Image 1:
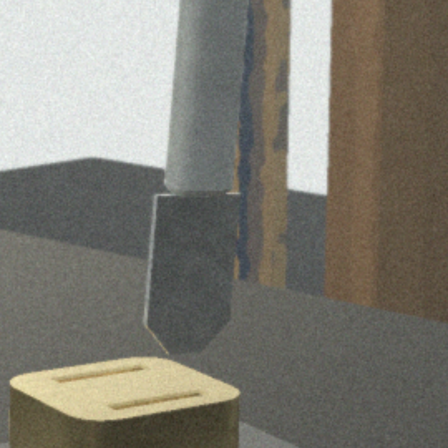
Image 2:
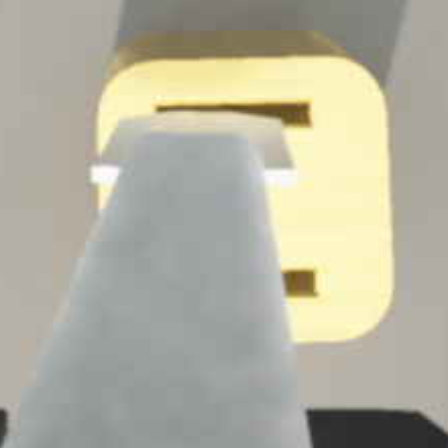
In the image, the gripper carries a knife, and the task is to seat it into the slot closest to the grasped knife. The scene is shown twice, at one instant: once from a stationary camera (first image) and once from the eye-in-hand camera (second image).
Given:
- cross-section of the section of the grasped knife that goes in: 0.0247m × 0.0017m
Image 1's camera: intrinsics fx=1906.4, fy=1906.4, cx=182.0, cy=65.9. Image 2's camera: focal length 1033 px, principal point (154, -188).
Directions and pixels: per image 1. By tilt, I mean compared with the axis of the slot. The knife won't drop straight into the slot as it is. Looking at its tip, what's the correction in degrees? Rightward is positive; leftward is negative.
+4°

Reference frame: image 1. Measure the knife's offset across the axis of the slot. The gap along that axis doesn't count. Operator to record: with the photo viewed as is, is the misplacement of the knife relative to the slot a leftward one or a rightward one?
Rightward

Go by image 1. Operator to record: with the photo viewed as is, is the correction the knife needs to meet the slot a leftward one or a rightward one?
Leftward

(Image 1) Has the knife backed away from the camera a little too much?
Yes

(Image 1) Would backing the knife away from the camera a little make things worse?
Yes
